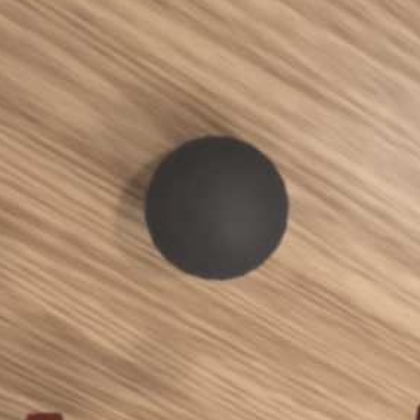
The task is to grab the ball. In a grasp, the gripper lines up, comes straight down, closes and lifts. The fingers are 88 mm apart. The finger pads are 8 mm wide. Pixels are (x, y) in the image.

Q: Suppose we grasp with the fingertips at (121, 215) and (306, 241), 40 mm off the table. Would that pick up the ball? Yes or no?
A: Yes
